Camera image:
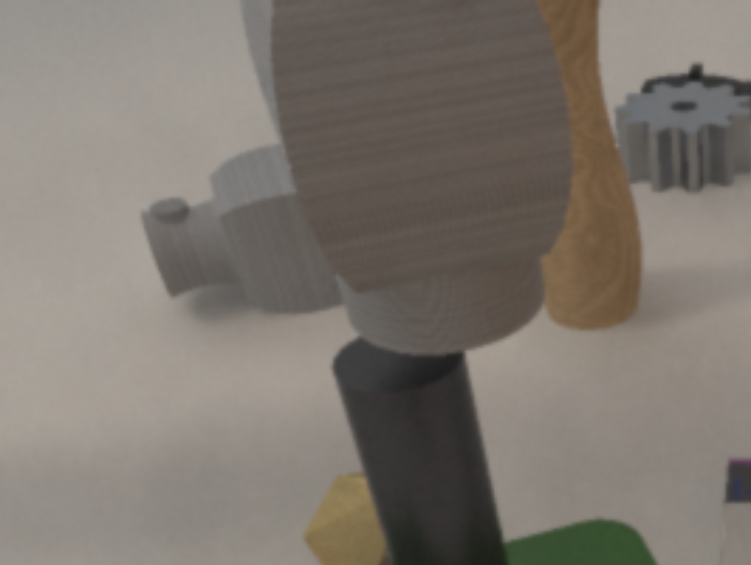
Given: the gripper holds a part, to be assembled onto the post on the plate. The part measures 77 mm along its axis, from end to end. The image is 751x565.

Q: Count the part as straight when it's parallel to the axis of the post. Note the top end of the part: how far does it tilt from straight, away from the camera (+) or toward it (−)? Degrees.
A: -1.7°

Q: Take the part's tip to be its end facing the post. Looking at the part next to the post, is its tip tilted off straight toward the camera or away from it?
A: Its tip is tilted off away from the camera.

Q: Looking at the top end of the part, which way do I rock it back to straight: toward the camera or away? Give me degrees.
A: Away from the camera, 1.7°

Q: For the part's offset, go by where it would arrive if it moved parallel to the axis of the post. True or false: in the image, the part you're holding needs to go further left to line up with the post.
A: True

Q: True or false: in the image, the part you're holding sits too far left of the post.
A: False

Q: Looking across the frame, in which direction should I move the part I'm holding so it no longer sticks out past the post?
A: To the left.
